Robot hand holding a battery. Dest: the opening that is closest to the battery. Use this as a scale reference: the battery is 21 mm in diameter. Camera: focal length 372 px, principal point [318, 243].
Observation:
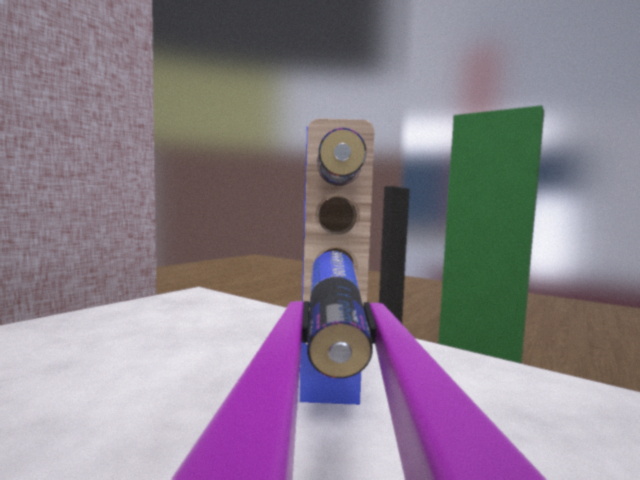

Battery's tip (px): [332, 271]
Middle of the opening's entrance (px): [335, 267]
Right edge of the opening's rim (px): [355, 267]
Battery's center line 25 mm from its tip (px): [334, 291]
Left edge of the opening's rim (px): [316, 267]
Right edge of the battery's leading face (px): [353, 270]
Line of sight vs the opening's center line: 9.7 deg
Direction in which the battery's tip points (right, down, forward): [0.00, -0.29, 0.96]
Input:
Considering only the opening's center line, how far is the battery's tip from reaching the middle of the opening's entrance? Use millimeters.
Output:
Unclear when looking along the axis: roughly 9 to 31 mm. A side view would settle it.
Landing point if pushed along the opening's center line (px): [332, 263]
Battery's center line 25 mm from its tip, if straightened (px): [333, 281]
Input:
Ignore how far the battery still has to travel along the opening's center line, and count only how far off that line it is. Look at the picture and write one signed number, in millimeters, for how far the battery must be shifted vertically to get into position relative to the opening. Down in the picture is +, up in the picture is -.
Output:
+2.1 mm
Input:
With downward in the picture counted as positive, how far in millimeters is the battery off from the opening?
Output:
-2.1 mm
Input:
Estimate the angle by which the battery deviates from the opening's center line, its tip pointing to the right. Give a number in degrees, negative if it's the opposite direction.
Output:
-1.2
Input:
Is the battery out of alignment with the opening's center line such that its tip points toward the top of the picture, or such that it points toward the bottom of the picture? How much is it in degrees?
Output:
Up, 11.0 deg
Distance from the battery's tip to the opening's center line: 2.9 mm
